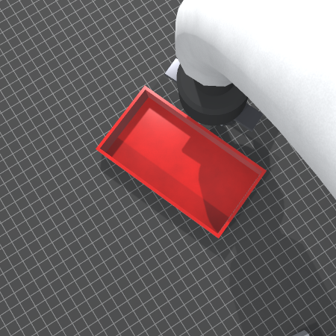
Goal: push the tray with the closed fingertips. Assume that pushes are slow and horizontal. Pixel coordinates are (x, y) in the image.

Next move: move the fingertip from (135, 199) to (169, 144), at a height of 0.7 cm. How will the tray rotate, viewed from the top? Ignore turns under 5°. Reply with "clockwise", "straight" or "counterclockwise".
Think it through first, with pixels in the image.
In the image, it goes mostly up.
The center of mass is at (181, 162).
The push's line passes left of the center of mass.
Pushing up, left of the center of mass, turns it clockwise.
Answer: clockwise
